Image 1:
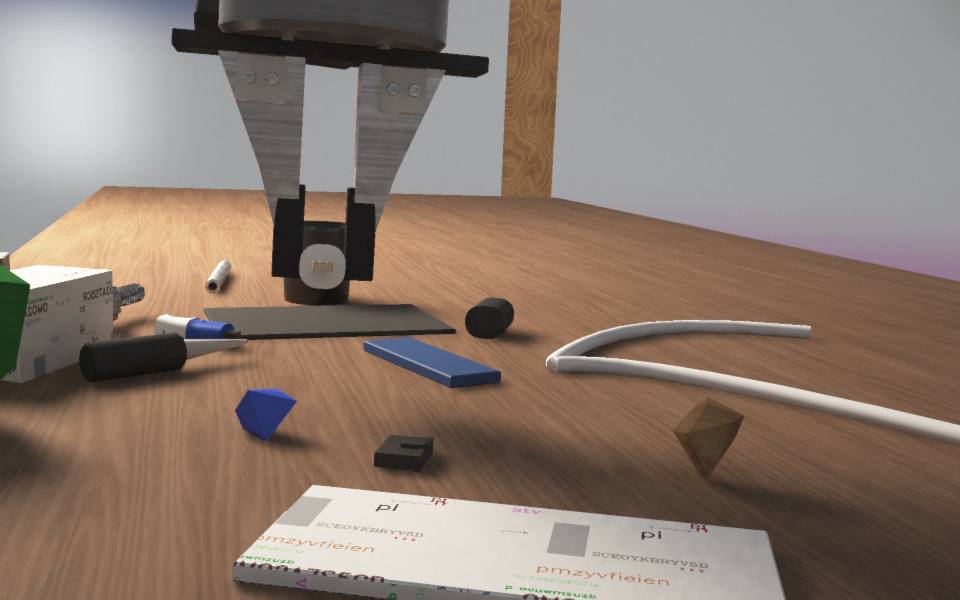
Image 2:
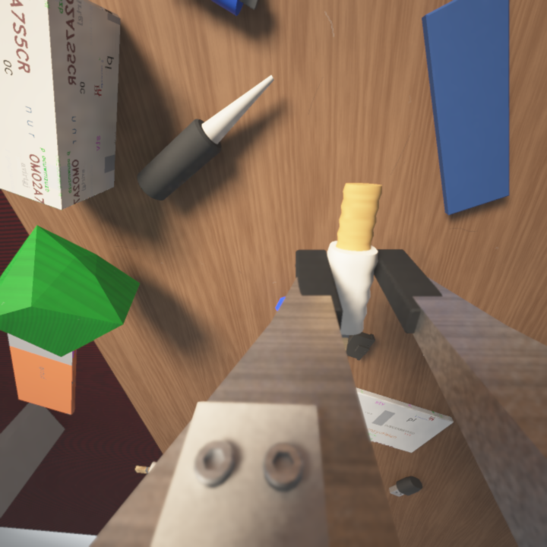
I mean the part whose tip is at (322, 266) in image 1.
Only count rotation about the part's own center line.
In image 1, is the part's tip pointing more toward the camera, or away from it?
Toward

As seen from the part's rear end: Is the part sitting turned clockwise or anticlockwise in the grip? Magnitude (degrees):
Anticlockwise, 1.5°
